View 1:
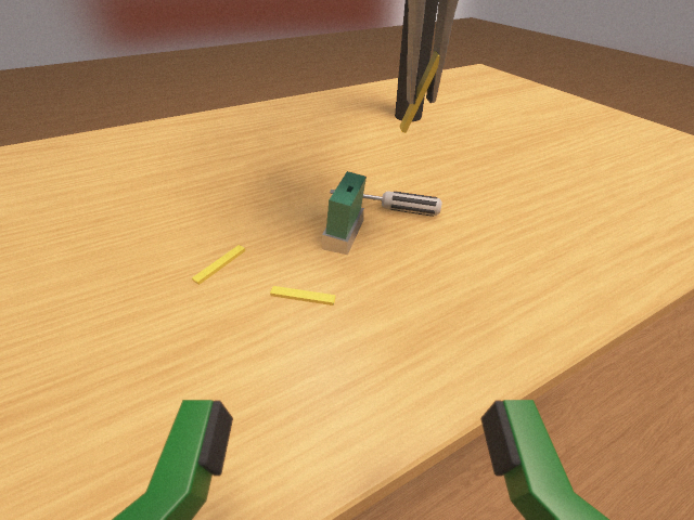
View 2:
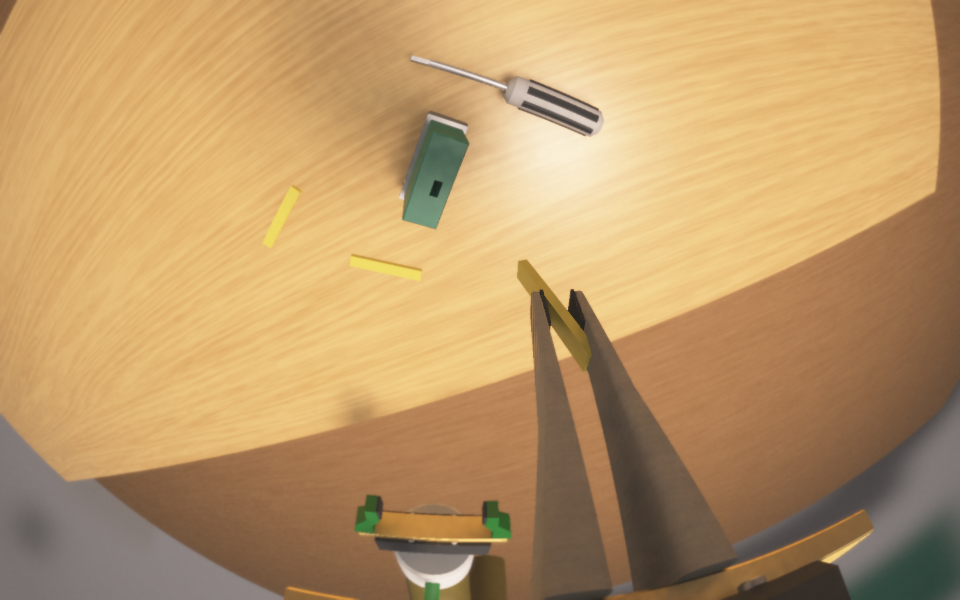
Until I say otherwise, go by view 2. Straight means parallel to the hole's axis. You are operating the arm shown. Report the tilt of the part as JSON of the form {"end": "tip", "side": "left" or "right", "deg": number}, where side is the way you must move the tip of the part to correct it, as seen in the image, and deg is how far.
{"end": "tip", "side": "right", "deg": 10.5}
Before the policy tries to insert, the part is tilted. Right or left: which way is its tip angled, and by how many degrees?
Left, 10.5 degrees
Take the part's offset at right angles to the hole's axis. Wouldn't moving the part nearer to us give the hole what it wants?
Yes
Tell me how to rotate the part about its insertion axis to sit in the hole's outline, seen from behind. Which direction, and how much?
Clockwise, 22.7 degrees
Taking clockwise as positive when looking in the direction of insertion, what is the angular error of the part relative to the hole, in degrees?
-22.7°
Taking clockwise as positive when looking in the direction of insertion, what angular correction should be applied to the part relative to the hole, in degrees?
22.7°
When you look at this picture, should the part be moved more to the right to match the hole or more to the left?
left
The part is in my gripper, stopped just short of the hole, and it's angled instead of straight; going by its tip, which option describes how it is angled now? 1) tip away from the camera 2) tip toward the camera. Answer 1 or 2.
2
